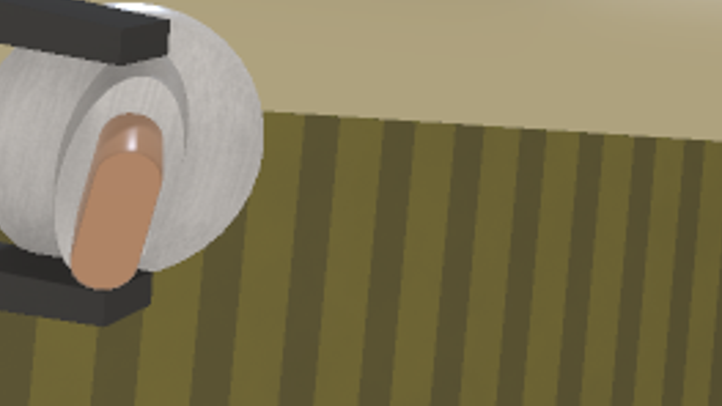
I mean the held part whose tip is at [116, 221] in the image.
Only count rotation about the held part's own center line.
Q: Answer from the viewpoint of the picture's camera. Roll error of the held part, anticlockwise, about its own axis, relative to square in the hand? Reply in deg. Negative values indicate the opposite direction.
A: -10.8
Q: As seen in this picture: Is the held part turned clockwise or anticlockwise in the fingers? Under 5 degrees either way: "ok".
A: clockwise
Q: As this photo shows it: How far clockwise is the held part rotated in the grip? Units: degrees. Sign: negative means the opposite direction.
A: 10.8
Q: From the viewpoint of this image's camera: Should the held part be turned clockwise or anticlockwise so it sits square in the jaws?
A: anticlockwise
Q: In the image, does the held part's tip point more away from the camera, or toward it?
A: toward
